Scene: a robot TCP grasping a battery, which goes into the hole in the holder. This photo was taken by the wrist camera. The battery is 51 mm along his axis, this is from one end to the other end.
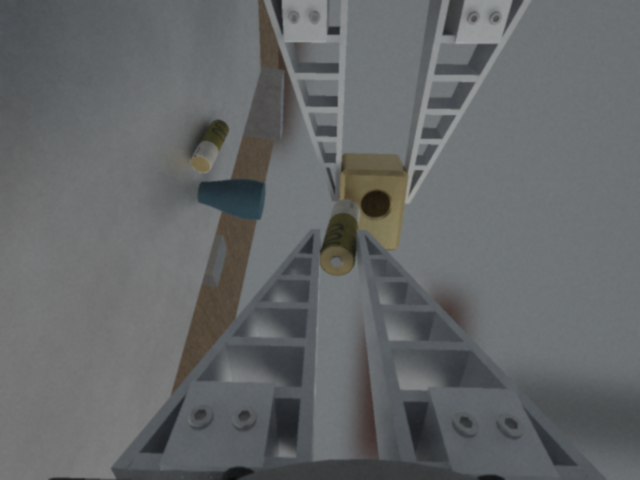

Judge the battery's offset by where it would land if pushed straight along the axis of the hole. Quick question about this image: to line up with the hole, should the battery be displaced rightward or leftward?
It should be displaced rightward.
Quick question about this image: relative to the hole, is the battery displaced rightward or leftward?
It's displaced leftward.
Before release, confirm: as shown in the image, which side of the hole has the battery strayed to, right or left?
Left
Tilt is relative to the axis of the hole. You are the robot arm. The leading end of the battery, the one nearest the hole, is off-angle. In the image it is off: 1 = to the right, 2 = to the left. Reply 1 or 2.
1
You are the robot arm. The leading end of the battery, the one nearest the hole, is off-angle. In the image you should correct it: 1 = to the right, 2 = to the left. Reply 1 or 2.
2
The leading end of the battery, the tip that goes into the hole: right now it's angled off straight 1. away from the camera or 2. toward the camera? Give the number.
1
